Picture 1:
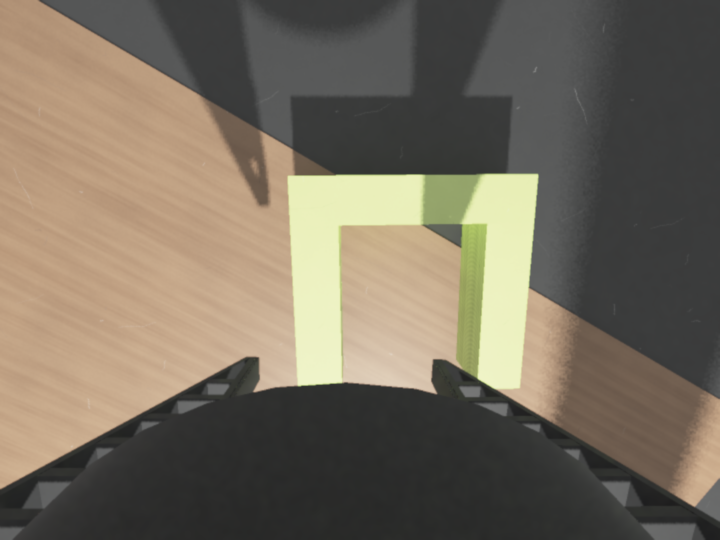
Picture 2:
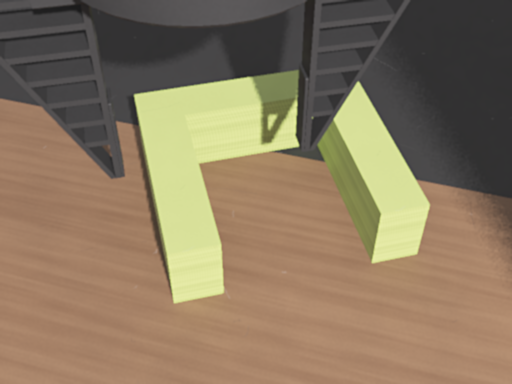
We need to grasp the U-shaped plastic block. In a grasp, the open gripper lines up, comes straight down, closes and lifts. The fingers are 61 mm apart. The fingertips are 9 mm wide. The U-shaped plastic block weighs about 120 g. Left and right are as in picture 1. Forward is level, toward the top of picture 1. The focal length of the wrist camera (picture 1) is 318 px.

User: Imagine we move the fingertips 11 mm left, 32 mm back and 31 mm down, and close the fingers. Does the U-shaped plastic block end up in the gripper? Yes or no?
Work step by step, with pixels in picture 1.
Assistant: Open fingertips: (258, 399) and (388, 400)
Their height above the table: 18 mm
Way in: clear.
Between the pads: nothing. They close 5 mm to the side of it.
Answer: No

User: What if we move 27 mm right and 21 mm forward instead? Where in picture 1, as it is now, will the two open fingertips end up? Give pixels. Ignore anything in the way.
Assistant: (335, 309) and (510, 312)

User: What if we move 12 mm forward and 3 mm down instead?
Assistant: (260, 332) and (430, 335)

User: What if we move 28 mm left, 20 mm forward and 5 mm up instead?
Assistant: (165, 320) and (354, 323)
